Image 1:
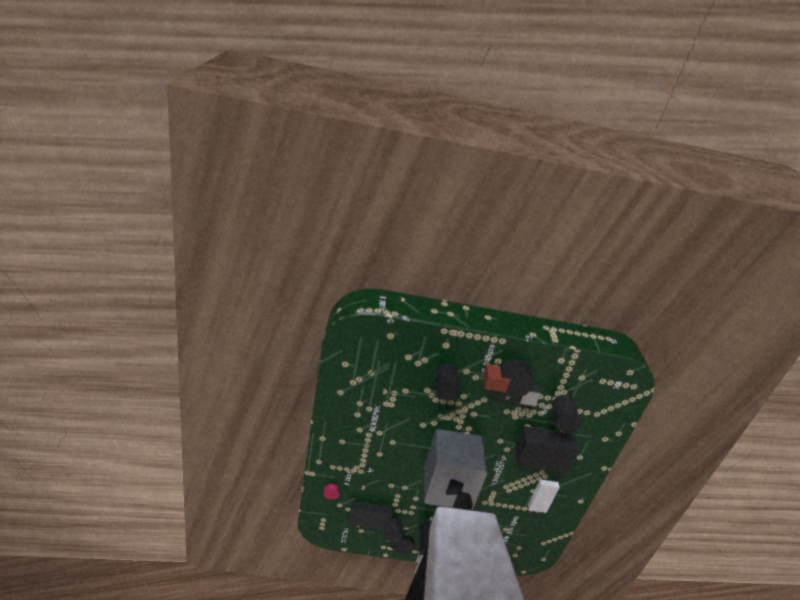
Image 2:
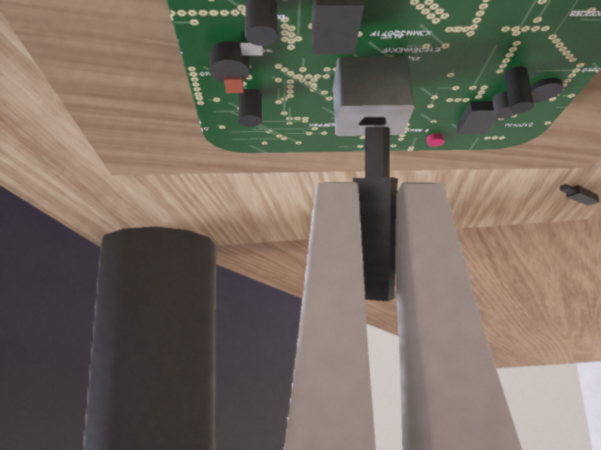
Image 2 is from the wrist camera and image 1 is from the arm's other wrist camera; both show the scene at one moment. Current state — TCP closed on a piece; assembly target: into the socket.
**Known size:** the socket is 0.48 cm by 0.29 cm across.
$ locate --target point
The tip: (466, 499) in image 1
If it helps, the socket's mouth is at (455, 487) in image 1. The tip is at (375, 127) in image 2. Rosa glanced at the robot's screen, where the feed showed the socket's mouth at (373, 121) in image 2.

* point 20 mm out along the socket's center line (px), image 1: (460, 581)
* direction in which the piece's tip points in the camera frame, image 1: [0.37, -0.44, 0.82]
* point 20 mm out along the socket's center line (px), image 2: (382, 231)
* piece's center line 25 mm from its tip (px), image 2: (374, 275)
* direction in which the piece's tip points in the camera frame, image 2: [0.00, -1.00, -0.03]
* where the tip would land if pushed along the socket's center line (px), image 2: (374, 114)
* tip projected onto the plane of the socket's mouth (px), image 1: (465, 489)
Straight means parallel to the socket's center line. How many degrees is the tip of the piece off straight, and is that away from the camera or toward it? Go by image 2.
20.4°, toward the camera
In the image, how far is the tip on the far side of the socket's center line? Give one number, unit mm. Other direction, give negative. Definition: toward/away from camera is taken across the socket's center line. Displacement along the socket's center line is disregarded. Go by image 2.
-2
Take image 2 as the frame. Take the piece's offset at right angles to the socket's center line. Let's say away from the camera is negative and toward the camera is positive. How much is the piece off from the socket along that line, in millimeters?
+2 mm
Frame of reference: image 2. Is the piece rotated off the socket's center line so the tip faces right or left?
right
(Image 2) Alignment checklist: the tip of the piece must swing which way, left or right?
left
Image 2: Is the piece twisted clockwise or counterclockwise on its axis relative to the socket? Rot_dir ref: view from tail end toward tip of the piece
counterclockwise
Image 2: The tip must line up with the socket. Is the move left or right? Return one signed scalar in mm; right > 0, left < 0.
0
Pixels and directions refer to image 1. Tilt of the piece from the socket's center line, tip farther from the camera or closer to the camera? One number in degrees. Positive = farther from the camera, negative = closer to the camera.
7.4
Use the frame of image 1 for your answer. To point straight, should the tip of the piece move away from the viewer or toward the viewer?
toward
